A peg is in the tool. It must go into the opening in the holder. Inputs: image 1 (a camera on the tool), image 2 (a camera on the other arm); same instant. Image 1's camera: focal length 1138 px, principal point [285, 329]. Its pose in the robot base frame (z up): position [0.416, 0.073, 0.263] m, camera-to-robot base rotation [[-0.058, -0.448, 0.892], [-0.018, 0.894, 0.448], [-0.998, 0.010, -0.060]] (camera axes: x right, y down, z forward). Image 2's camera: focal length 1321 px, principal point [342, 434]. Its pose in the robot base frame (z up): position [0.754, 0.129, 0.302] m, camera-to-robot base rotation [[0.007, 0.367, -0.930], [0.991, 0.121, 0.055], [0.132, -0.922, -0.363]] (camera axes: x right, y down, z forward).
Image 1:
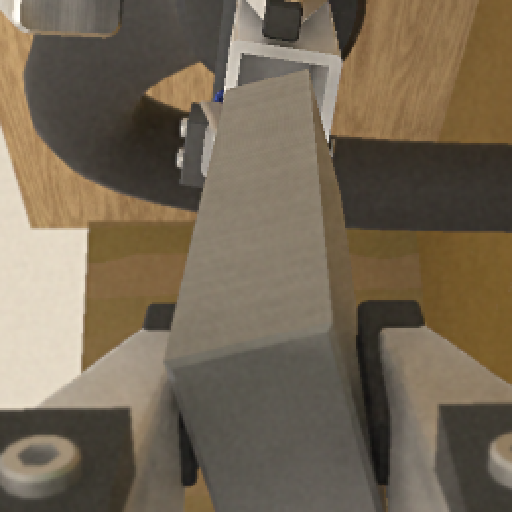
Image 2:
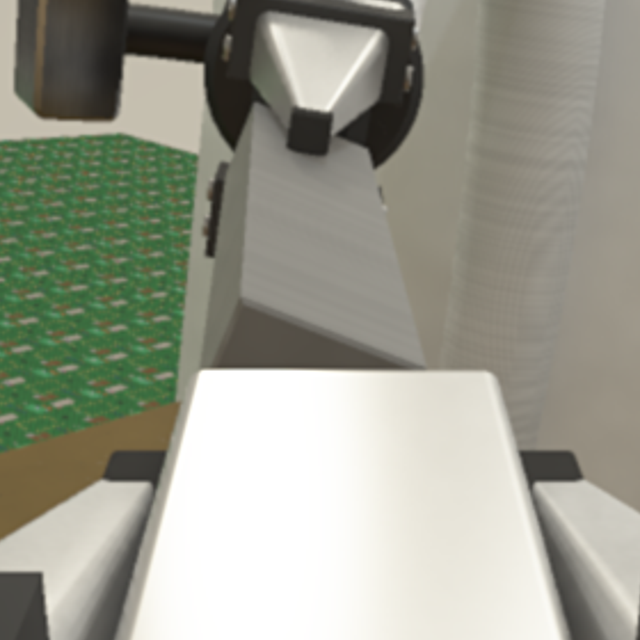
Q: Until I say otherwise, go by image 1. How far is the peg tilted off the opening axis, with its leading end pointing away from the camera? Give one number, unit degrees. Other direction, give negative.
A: 3

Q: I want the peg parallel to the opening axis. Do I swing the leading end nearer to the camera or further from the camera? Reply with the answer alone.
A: nearer

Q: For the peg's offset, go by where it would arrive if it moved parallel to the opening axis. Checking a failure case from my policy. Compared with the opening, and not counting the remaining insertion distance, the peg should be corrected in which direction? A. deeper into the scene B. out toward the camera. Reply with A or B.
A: A

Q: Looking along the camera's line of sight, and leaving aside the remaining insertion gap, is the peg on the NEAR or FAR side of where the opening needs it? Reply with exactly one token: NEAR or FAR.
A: NEAR

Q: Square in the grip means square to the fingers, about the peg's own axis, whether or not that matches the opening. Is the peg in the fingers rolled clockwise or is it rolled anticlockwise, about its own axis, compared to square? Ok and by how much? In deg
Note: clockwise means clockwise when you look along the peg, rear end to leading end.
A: 14° anticlockwise

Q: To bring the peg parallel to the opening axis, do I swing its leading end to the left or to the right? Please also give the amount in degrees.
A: 0°

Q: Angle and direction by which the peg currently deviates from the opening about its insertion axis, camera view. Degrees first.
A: 23° counterclockwise

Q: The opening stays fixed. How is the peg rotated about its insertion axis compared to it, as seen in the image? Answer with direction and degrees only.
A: counterclockwise 23 degrees
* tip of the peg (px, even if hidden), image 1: [284, 142]
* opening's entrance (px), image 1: [275, 123]
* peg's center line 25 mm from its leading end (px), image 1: [283, 182]
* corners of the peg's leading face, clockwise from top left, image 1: [230, 91], [305, 72], [335, 190], [263, 208]
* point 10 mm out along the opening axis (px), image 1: [275, 138]
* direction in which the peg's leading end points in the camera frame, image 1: [0.00, -0.40, 0.91]
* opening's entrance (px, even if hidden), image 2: [342, 472]
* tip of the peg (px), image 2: [310, 389]
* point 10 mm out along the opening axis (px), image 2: [342, 431]
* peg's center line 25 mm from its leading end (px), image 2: [305, 314]
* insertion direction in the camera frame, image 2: [0.00, 0.41, -0.91]
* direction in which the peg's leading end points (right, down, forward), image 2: [0.05, 0.43, -0.90]
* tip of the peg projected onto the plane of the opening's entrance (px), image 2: [304, 481]
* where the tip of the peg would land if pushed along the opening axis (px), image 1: [283, 105]

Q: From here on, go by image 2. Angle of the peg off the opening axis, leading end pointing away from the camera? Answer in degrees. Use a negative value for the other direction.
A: 1

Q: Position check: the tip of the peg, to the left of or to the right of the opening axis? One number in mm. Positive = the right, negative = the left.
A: -3.7
